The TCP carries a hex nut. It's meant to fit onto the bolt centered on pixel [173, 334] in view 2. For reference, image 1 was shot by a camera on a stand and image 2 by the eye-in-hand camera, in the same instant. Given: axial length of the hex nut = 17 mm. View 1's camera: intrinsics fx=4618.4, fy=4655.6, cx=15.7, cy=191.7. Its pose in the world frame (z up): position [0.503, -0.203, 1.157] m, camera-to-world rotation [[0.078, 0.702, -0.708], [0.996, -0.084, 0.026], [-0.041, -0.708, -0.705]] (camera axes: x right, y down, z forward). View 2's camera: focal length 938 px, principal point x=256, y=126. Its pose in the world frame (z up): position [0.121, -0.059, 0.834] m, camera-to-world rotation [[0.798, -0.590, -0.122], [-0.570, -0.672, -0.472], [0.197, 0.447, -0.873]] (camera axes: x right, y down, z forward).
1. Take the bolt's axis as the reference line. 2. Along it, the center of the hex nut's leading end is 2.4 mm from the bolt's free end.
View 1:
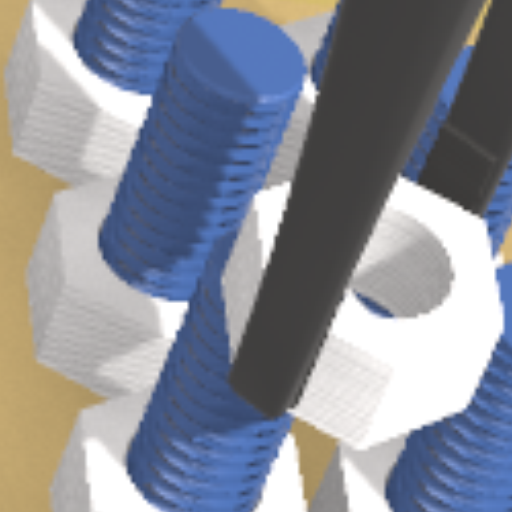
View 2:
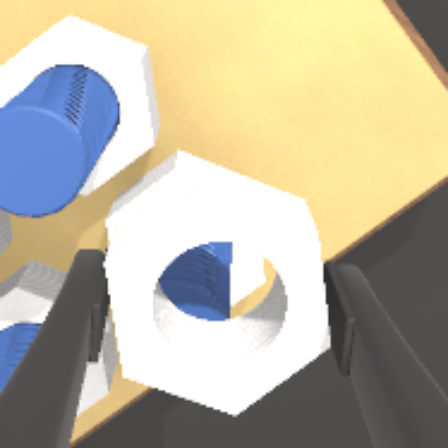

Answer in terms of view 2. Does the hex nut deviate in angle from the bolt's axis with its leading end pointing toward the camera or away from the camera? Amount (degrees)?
Away, 0.5°

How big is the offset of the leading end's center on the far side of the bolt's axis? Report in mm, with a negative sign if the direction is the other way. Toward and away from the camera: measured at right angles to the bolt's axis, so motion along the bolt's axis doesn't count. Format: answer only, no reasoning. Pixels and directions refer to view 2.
-15

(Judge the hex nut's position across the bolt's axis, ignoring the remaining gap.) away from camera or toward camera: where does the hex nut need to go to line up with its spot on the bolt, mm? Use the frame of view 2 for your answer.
away from camera, 15 mm
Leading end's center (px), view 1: x=342, y=344
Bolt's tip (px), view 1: x=279, y=273
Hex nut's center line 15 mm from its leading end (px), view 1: x=374, y=269
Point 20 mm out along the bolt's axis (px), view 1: x=323, y=168
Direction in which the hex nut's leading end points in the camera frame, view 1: [-0.23, 0.67, 0.70]
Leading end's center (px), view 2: x=216, y=264
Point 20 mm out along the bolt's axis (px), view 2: x=164, y=392
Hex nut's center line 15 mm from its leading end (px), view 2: x=219, y=300
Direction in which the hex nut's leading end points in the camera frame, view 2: [-0.07, -0.22, 0.97]
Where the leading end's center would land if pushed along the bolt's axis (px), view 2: x=217, y=259
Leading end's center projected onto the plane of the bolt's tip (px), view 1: x=337, y=356

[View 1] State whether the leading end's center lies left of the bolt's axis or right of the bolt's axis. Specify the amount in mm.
Right, 12 mm

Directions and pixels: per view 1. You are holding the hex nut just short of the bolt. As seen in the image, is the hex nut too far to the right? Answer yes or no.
Yes
